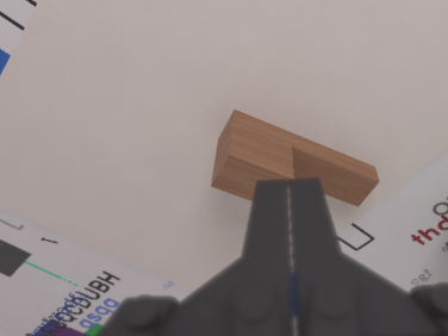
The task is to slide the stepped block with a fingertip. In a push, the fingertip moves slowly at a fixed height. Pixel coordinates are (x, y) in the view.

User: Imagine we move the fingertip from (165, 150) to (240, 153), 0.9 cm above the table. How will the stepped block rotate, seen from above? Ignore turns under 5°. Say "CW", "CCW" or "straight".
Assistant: CW
